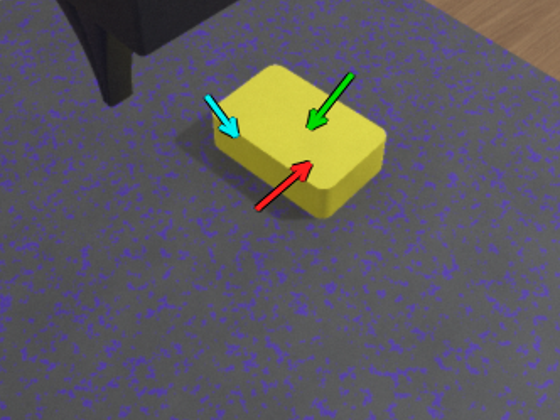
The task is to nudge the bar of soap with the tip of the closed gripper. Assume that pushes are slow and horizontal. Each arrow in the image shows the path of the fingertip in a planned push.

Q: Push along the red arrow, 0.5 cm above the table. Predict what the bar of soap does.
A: It slides, and turns counterclockwise by about 20° (seen from above).
